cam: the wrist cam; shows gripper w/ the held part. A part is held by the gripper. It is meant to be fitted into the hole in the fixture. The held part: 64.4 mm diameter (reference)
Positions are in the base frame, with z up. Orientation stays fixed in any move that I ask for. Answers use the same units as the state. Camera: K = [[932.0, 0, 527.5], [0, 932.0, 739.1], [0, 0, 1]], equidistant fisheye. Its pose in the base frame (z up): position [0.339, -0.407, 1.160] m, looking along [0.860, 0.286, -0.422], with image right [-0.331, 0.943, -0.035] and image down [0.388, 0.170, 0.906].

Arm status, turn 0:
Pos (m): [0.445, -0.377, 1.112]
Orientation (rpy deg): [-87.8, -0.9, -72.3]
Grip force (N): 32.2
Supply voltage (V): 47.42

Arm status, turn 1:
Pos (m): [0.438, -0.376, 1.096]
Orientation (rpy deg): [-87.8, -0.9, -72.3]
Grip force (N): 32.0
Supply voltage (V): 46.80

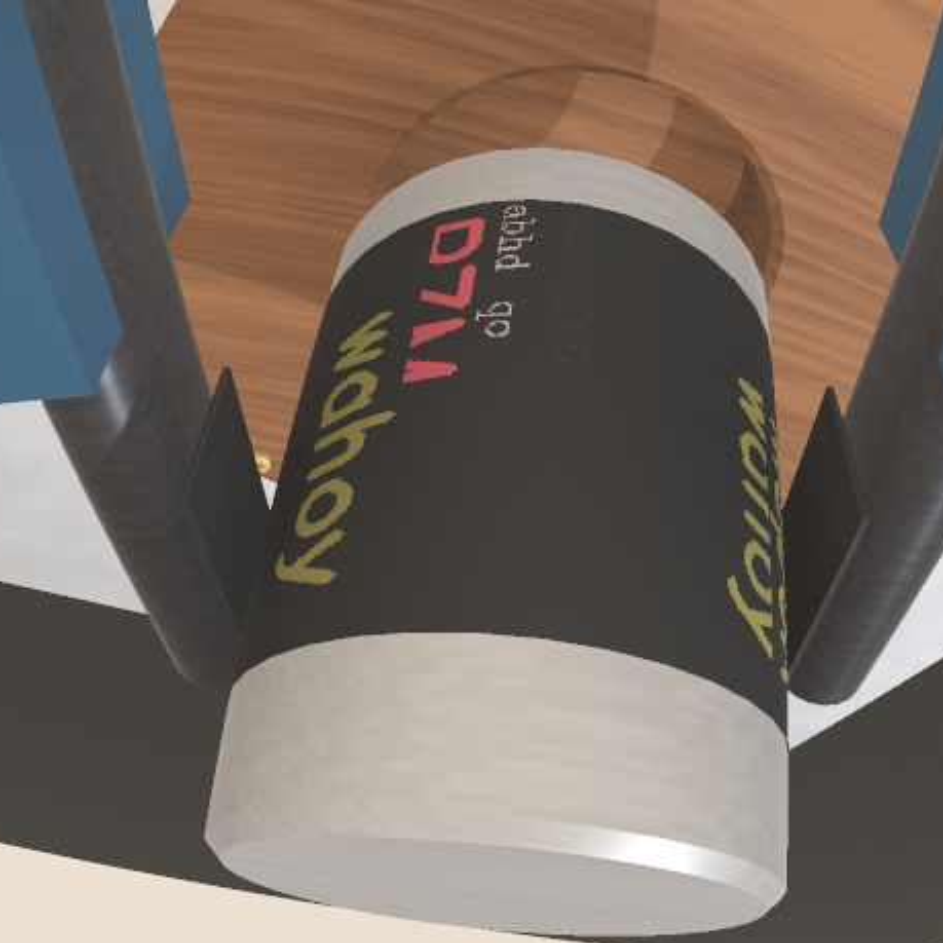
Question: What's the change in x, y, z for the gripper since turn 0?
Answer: [-0.007, 0.001, -0.016]

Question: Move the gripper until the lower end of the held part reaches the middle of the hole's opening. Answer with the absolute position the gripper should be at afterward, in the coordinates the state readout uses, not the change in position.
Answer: [0.438, -0.372, 1.077]
